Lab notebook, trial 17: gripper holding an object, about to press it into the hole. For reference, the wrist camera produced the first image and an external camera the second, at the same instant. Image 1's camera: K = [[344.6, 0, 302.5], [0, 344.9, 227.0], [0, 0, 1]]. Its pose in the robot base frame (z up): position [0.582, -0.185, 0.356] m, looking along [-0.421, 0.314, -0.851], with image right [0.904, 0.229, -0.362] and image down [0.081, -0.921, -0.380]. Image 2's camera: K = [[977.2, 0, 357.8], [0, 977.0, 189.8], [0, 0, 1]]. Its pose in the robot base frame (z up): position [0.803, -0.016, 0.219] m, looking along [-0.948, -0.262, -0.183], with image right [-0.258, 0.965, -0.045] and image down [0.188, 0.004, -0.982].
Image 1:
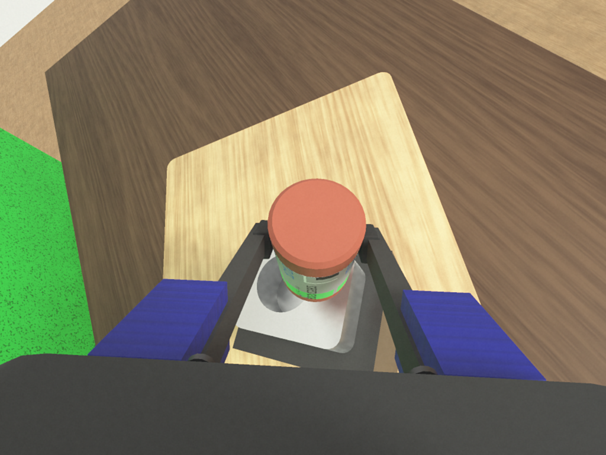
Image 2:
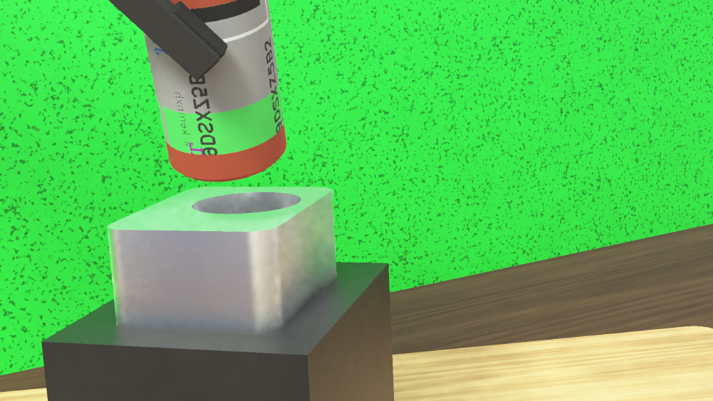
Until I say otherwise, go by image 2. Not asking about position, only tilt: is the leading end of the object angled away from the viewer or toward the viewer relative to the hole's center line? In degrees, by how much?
20 degrees away
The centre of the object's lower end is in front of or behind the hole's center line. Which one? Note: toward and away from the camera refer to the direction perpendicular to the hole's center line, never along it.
In front
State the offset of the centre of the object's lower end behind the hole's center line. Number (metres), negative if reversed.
-0.0296
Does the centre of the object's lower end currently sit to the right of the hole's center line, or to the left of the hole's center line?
Left
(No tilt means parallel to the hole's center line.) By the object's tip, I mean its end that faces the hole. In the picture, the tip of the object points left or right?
right
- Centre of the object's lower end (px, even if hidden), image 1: (314, 269)
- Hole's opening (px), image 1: (283, 282)
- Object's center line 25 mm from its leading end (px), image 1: (315, 256)
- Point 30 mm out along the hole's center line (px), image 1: (262, 269)
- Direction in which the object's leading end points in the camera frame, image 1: [0.02, 0.38, 0.93]
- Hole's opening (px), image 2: (246, 202)
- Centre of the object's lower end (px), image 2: (229, 155)
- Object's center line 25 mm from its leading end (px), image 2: (217, 86)
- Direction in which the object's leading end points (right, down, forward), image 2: [0.08, 0.86, 0.51]
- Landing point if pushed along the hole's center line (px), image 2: (233, 219)
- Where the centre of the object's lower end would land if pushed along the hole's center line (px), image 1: (326, 278)
